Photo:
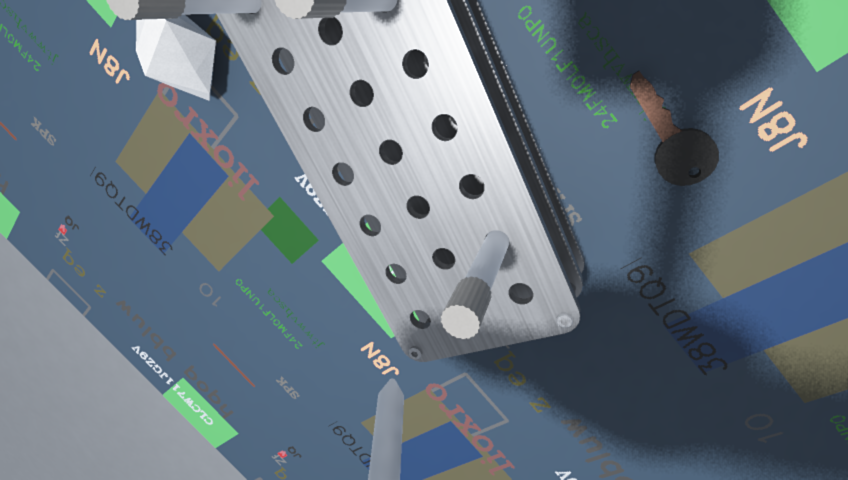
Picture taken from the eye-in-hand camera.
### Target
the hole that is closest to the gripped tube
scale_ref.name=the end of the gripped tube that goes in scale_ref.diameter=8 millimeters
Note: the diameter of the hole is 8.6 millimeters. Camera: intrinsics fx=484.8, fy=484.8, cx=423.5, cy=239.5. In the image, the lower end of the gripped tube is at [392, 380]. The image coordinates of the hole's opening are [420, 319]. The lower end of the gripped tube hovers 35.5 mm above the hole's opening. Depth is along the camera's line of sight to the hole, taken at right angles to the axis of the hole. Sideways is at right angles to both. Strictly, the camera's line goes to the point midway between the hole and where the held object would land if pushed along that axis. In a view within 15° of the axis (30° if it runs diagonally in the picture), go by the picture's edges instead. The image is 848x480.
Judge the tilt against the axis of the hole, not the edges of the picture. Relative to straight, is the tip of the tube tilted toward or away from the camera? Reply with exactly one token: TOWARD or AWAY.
AWAY

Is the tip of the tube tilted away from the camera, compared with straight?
Yes

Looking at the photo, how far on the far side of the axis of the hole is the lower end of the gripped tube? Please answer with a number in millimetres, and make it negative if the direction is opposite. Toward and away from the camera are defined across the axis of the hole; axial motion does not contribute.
-2

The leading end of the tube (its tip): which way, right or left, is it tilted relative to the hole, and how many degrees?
Left, 16.8°
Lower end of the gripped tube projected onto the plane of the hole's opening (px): [427, 319]
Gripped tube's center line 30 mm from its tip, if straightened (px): [350, 454]
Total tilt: 18.7°
